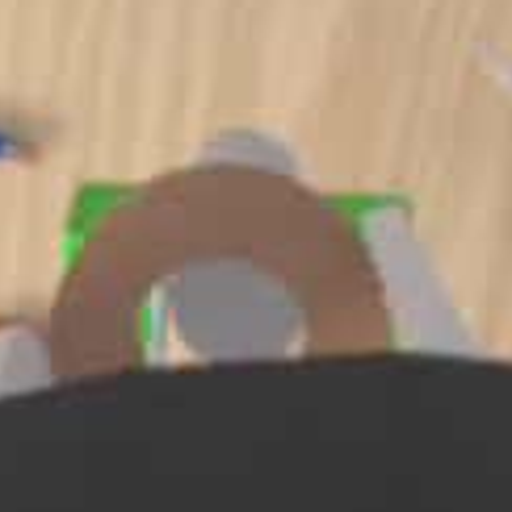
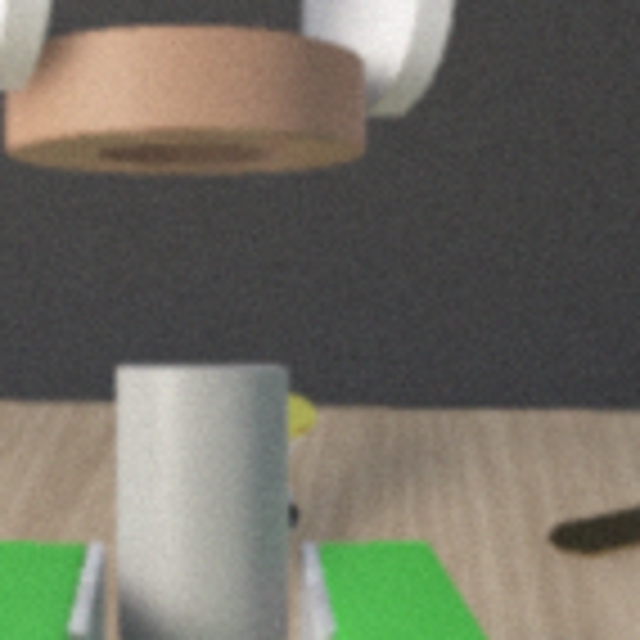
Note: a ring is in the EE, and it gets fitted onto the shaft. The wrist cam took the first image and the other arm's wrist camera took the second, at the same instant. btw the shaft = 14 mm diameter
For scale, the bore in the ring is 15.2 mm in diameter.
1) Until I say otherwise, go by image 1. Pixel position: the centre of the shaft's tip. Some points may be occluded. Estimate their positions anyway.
(237, 301)

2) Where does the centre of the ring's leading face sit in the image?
(222, 323)

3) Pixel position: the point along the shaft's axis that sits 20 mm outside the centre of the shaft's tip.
(236, 352)

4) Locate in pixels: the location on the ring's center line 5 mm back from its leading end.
(221, 337)

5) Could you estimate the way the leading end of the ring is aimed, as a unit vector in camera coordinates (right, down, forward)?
[0.04, -0.13, 0.99]

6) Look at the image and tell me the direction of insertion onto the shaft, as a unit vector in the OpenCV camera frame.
[0.04, -0.12, 0.99]

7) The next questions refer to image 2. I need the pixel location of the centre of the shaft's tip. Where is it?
(202, 367)

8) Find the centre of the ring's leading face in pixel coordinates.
(186, 155)

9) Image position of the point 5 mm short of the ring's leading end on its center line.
(186, 95)

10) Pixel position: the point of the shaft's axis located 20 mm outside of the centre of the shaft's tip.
(202, 122)

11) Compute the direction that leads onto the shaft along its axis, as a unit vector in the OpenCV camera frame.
[0.00, 1.00, 0.01]

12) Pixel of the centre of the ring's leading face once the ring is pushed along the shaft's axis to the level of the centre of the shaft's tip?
(185, 366)

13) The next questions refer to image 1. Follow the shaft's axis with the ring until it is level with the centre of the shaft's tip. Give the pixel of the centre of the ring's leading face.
(224, 281)

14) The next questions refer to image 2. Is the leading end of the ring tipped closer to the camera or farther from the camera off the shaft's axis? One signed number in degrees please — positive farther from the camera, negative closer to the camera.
0

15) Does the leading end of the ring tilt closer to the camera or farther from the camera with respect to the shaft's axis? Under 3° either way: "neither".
neither

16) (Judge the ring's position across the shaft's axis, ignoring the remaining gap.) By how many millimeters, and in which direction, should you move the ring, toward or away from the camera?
2.0 mm toward the camera

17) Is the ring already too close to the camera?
No

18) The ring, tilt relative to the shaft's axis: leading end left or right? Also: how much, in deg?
0°

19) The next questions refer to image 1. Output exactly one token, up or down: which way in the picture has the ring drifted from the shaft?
up

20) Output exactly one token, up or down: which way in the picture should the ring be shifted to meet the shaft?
down

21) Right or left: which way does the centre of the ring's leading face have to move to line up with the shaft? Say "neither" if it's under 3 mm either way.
neither

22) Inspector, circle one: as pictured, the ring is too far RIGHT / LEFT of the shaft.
Left
